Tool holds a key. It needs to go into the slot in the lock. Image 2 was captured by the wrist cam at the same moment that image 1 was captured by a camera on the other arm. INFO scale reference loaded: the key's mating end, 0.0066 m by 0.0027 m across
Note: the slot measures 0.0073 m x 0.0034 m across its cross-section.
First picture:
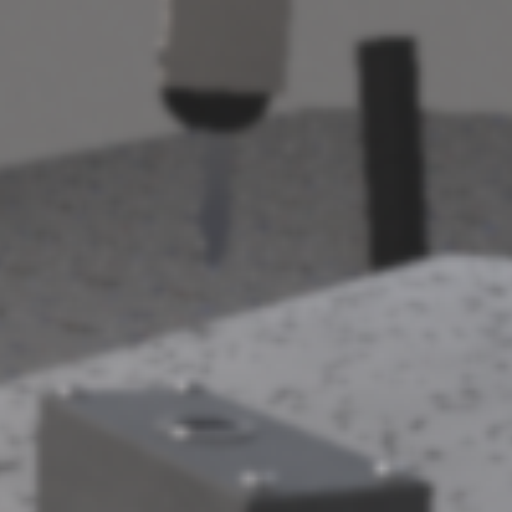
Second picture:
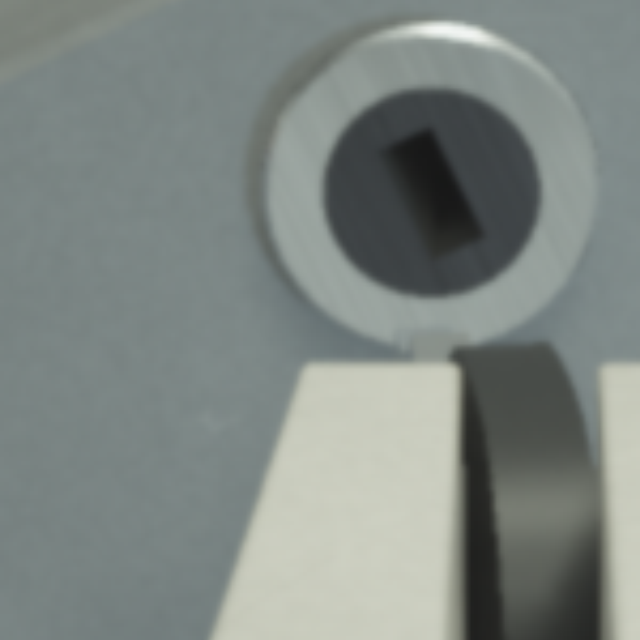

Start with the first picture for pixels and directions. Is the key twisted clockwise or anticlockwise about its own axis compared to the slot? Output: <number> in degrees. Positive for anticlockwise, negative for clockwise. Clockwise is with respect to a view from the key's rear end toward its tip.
-25
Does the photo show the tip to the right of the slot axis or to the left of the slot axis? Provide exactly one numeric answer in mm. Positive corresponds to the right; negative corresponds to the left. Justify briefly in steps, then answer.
Tip at (209, 266), slot at (207, 424)
Gap along the axis ≈ 30.1 mm
Pushed straight in, it lands at (201, 424)
Its miss has a component of 5.3 px to the left
Scale that way ≈ 5.26 px/mm
Offset = 5.3 / 5.26 = 1.0 mm
So: -1.0
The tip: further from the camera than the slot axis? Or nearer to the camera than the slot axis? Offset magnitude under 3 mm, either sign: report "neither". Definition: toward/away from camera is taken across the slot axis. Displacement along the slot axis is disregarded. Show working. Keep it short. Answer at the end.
The first picture: tip at (209, 266), slot at (207, 424)
The second picture: tip at (422, 347), slot at (431, 193)
Let g be the gap along the axis, d the offset away from the first picture's camera, and s the offset to the right in the first picture
s ≈ -1.0 mm
In the first picture it looks 29.4 mm out along the axis: 0.98 g + 0.21 d = 29.4
In the second picture it looks -0.5 mm across the axis (right is positive): 1.0 d - 0.04 s = -0.5
Solving: g = 30.1 mm, d = -0.5 mm
So: neither
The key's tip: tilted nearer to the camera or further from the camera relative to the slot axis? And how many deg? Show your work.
If it were straight, the key would be seen about 83° from end-on
It's seen about 89° from end-on
Its rear end leans 89 - 83 = 6° further from the camera, so its tip points nearer to the camera
So: 6° nearer
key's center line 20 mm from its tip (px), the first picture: (213, 157)
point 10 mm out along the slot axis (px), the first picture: (209, 372)
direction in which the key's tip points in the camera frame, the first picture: [-0.05, 0.99, 0.13]
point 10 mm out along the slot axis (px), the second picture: (431, 245)
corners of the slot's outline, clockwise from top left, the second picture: (376, 150), (431, 125), (486, 236), (432, 261)
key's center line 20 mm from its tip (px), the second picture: (471, 492)
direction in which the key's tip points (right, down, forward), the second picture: [-0.14, -0.35, 0.93]
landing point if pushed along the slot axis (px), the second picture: (423, 176)
